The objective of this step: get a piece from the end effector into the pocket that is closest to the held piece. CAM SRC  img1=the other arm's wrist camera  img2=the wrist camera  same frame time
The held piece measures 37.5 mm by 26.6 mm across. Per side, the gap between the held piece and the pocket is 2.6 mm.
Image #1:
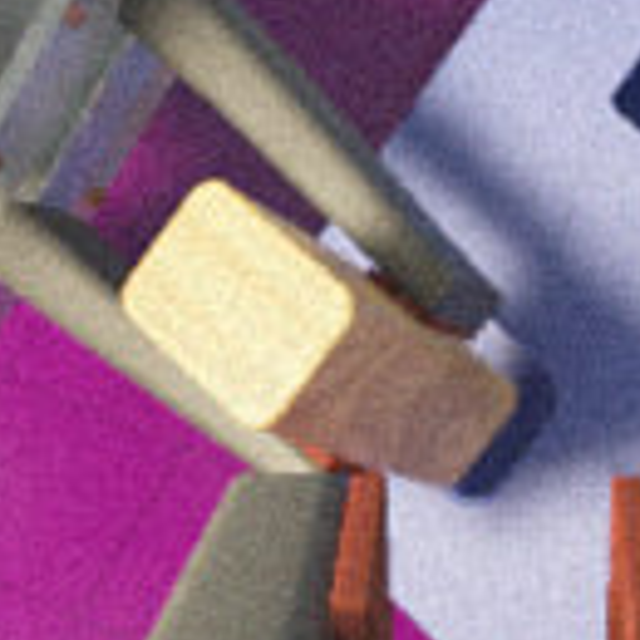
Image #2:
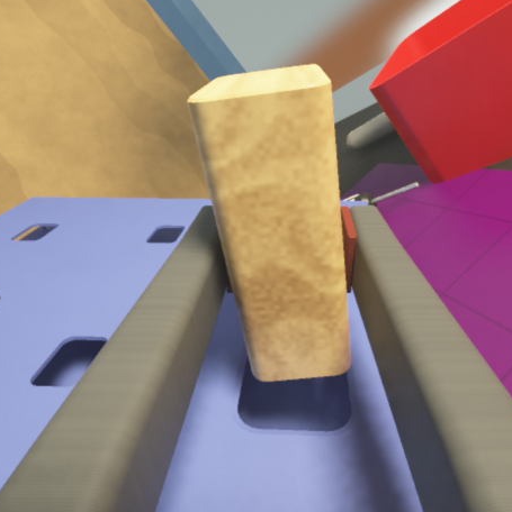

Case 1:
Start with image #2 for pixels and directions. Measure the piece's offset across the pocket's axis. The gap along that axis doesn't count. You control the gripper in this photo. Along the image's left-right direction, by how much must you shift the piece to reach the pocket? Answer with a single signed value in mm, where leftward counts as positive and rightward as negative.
+1.3 mm
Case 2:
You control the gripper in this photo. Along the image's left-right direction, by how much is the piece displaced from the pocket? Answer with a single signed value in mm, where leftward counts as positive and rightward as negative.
-1.3 mm
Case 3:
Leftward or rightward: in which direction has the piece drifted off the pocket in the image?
Rightward
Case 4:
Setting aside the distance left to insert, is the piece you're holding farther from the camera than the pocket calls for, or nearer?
Farther
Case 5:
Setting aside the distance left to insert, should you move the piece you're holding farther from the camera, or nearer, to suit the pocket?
Nearer
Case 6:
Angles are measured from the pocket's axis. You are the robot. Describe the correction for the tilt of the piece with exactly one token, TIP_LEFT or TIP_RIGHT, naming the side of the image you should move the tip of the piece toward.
TIP_LEFT
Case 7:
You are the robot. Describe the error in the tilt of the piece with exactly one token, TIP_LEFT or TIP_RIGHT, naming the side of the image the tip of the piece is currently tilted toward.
TIP_RIGHT
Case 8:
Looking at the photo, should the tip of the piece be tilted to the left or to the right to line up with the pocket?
To the left.
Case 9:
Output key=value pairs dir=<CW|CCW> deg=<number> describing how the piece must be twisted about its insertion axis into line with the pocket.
dir=CW deg=2
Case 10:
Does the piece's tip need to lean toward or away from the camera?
It needs to lean toward the camera.
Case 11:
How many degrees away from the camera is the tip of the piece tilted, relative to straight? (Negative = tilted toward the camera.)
2°
